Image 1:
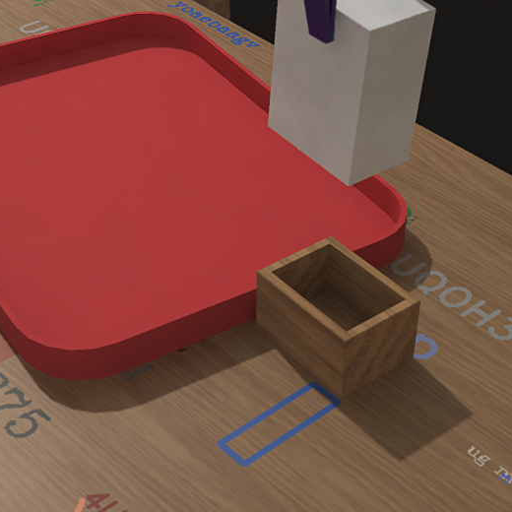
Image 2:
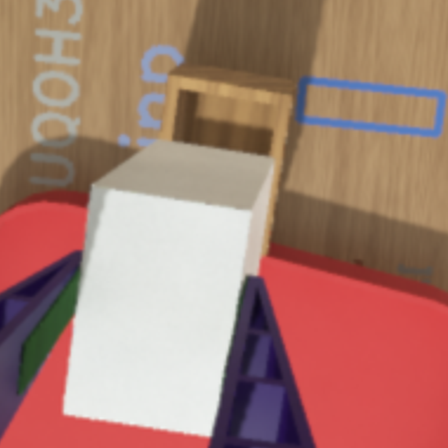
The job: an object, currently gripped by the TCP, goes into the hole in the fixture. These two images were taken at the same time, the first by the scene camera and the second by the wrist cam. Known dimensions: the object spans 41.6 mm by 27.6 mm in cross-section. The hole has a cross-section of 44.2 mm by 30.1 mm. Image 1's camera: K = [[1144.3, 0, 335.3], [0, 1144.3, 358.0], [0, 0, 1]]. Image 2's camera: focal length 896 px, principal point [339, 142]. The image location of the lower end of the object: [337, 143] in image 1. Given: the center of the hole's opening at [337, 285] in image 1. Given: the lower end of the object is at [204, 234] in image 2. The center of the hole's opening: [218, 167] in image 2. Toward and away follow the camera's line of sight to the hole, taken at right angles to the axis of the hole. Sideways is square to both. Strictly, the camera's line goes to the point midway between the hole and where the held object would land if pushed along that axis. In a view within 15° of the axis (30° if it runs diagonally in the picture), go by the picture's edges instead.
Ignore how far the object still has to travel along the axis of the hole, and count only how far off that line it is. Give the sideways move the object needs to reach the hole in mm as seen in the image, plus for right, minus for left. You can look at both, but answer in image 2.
-4.3 mm
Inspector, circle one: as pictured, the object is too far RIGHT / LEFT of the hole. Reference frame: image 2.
Right
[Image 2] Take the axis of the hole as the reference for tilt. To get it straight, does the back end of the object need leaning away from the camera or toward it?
Away from the camera
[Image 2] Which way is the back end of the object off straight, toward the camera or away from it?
Toward the camera, by 3°.
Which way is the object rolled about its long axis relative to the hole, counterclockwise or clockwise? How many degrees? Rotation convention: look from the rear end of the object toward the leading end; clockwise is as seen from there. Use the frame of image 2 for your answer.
1 degree counterclockwise
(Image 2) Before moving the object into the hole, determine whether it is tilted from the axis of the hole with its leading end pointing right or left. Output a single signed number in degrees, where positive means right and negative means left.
2
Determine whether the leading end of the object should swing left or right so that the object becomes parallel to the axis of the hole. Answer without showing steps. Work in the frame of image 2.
Left
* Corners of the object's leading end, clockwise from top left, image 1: [267, 126], [327, 103], [408, 160], [348, 186]
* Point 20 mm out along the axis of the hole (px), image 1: [340, 243]
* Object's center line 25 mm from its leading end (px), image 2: [186, 264]
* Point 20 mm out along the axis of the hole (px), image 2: [209, 183]
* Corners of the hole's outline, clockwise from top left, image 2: [178, 88], [277, 105], [255, 242], [159, 227]
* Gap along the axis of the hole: 64.7 mm
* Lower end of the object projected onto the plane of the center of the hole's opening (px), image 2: [232, 169]
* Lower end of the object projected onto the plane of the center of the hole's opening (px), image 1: [328, 290]
